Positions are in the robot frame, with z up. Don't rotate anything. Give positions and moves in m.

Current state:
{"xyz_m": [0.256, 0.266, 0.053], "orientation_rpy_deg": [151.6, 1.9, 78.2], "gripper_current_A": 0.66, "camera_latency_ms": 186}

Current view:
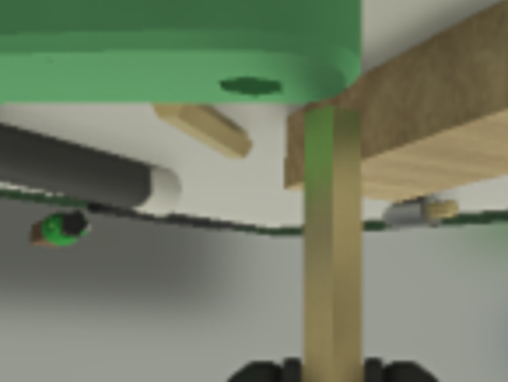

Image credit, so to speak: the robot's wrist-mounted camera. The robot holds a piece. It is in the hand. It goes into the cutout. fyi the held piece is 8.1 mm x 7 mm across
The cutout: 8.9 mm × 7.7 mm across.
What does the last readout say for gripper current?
0.66 A

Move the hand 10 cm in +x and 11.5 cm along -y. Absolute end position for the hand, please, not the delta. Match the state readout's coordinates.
[0.356, 0.151, 0.053]
